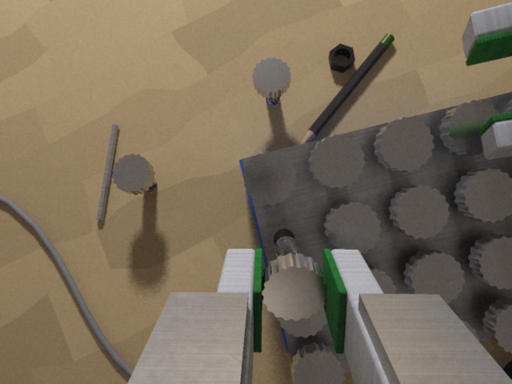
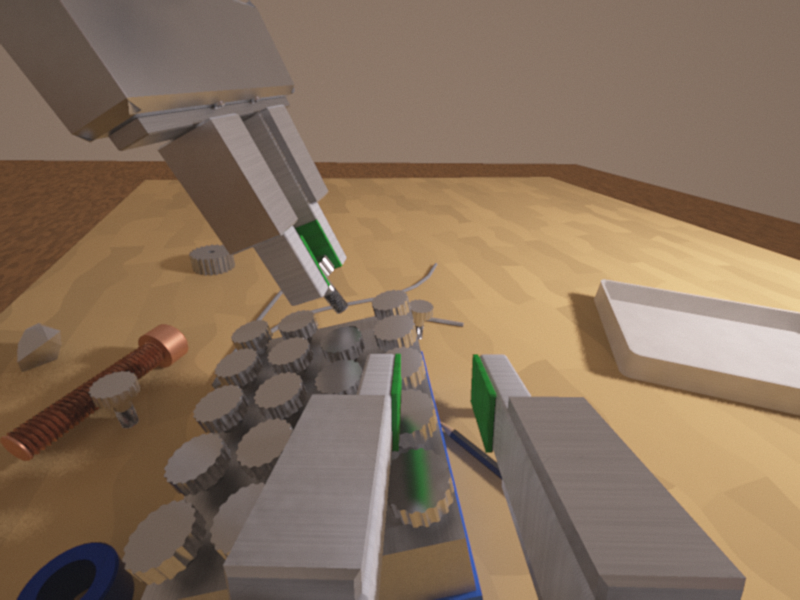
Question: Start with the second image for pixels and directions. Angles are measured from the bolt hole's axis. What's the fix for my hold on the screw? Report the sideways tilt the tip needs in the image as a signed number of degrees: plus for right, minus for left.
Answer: -18°

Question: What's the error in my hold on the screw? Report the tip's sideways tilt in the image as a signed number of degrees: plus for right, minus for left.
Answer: 18°

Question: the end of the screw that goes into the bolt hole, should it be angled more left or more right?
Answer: left

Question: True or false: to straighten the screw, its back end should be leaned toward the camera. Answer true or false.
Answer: true

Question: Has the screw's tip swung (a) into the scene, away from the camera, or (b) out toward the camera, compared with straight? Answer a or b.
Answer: b

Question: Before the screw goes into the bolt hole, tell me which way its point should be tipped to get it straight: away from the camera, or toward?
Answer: Away
